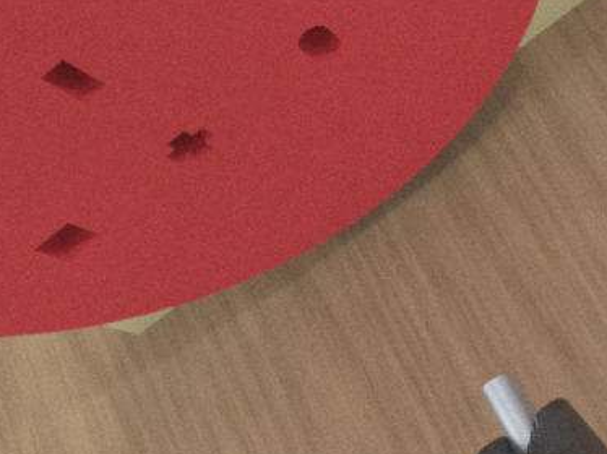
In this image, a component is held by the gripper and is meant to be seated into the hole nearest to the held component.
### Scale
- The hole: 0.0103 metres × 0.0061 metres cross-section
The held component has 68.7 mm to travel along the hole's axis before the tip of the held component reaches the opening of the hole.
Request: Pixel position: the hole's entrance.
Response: [320, 44]
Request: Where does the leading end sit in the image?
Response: [499, 384]
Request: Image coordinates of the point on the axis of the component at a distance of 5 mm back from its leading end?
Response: [515, 410]
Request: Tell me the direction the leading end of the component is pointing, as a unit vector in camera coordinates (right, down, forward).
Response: [-0.49, -0.80, 0.34]
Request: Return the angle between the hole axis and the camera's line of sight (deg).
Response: 51°
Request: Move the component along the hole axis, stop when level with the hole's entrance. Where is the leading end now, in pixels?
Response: [314, 66]
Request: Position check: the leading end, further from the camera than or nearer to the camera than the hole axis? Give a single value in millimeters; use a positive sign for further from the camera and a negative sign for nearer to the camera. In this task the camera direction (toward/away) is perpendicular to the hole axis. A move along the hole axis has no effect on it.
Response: 4
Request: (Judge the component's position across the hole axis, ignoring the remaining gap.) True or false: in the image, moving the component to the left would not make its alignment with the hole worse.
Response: False
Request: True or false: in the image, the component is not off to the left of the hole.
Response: False
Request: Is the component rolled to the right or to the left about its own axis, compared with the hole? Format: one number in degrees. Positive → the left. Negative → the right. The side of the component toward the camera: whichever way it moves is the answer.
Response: 0
